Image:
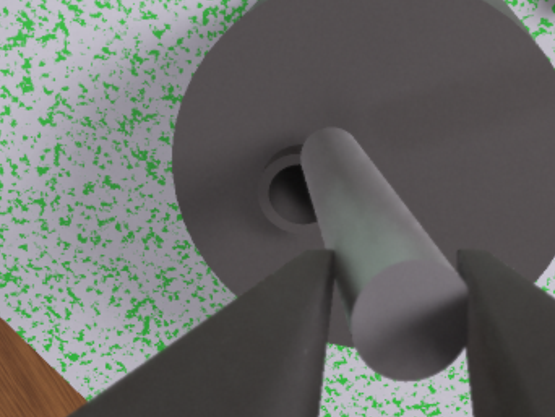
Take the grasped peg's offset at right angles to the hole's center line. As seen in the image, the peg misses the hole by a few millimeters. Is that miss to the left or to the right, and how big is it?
To the right, 4.6 mm
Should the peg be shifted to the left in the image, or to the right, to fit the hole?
It should be shifted to the left.
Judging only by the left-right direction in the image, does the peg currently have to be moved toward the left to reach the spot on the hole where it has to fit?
Yes
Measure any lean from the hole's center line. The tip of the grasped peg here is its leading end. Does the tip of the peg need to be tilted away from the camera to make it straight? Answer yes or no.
no
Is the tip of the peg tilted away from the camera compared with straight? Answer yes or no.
yes
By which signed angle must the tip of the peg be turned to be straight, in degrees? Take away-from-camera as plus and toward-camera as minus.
-14°
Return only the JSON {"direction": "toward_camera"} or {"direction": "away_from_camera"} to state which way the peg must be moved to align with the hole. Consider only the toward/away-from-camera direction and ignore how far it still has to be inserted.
{"direction": "away_from_camera"}
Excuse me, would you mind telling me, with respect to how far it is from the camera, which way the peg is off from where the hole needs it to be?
Too near the camera
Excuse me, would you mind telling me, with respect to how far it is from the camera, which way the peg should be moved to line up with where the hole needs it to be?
Farther from the camera
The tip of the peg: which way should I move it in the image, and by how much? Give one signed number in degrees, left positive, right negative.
-8°
